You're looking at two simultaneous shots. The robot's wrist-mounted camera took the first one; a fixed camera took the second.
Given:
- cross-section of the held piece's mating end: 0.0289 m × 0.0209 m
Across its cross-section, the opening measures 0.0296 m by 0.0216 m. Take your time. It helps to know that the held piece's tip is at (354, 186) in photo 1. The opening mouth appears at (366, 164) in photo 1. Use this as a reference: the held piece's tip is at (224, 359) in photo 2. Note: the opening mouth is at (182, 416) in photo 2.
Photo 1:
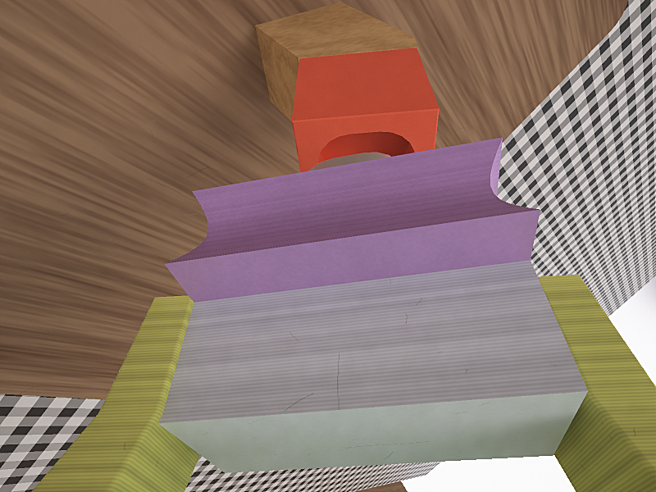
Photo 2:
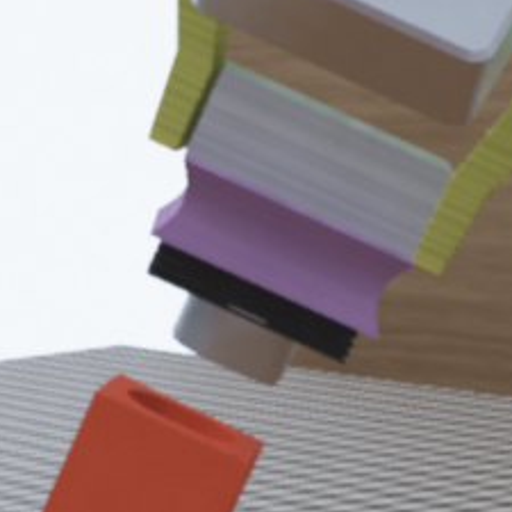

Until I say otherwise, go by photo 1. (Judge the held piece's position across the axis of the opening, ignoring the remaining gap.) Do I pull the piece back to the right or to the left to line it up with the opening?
right

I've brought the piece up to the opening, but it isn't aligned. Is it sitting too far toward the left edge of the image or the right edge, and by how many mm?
The left edge, 4 mm

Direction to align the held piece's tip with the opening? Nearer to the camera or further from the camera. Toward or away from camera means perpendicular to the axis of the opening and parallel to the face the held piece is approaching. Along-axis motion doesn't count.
further

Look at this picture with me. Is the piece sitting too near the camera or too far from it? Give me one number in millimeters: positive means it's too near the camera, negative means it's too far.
+6 mm

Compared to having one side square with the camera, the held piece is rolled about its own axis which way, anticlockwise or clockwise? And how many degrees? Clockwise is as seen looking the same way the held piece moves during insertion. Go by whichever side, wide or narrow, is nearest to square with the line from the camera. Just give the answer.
anticlockwise, 7.3°

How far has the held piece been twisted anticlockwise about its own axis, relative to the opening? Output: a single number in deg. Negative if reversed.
7.0

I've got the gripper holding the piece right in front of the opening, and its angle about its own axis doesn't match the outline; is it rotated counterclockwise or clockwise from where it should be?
It's rotated 7.0° counterclockwise from where it should be.

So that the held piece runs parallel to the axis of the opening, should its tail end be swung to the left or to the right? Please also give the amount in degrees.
right, 0.4°

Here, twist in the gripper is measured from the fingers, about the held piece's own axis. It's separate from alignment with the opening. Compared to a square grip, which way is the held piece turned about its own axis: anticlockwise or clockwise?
anticlockwise
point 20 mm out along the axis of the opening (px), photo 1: (370, 208)
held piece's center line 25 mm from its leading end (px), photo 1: (358, 257)
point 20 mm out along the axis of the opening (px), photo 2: (216, 341)
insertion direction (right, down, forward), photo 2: [-0.40, 0.89, 0.24]
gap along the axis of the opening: 18 mm
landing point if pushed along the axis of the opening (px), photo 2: (193, 426)
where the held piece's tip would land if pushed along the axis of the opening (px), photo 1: (352, 148)
